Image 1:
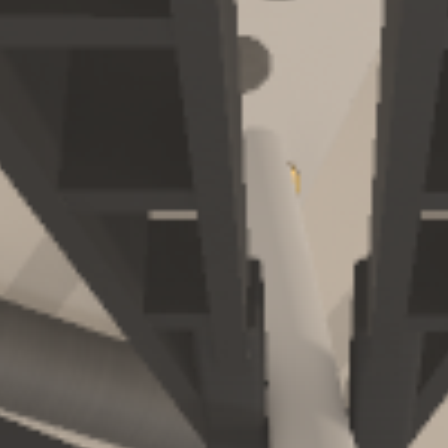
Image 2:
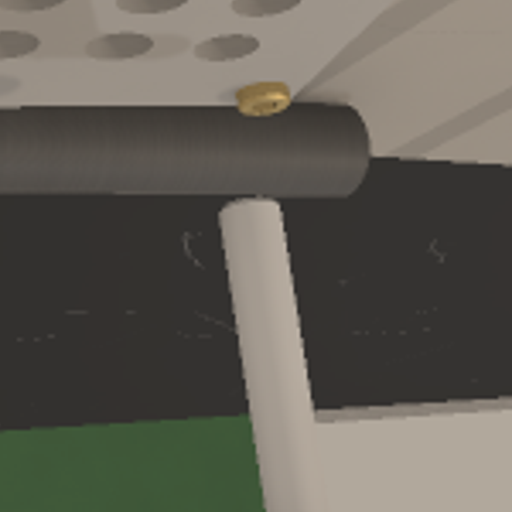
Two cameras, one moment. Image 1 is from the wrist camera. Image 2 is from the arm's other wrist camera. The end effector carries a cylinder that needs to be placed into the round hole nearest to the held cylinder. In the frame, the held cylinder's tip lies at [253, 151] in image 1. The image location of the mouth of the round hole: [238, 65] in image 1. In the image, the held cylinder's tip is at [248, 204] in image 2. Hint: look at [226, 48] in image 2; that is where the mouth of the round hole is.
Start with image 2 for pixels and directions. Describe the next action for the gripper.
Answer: It's lined up and straight, so push it straight in.
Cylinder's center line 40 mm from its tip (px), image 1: [303, 392]
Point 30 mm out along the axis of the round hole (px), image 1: [268, 211]
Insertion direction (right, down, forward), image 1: [-0.14, -0.66, 0.73]
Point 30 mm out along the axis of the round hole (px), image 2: [266, 299]
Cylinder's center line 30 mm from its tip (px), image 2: [289, 460]
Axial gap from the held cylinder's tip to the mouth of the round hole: 18.7 mm
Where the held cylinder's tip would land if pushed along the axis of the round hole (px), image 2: [223, 48]
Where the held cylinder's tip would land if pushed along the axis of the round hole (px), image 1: [236, 64]
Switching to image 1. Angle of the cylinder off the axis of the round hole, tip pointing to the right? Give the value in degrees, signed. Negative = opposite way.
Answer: -0.1
